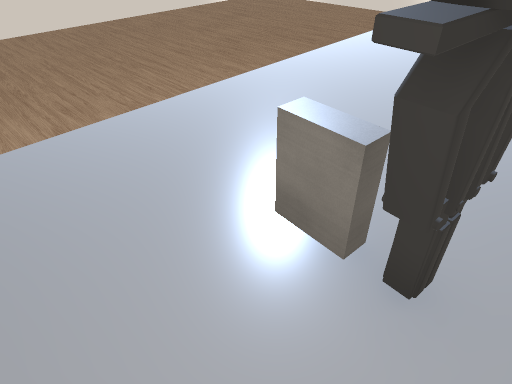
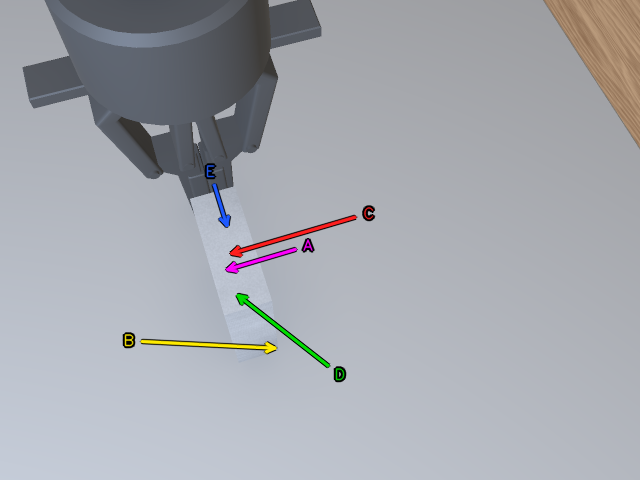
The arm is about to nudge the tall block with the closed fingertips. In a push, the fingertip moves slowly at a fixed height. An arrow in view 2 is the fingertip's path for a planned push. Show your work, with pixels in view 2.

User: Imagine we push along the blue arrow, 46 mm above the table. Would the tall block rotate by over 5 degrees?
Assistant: Center of mass: (237, 279)
Path: (214, 184) to (226, 225)
Looking along the push, its line passes 2 mm left of the center of mass.
That leaves almost no lever to turn it.
Answer: No.
